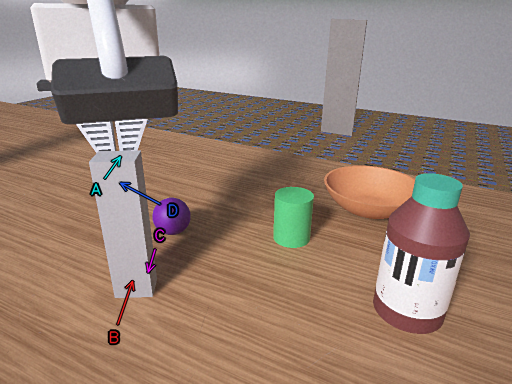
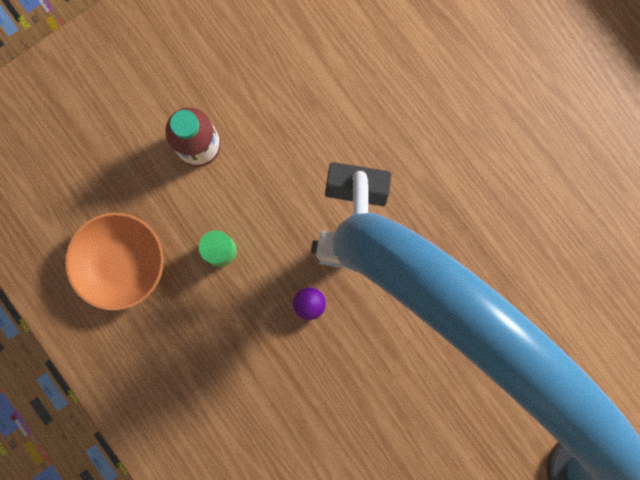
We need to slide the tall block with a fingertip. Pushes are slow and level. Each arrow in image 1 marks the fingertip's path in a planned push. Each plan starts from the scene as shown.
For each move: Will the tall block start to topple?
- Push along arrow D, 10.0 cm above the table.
Yes
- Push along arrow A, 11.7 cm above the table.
Yes
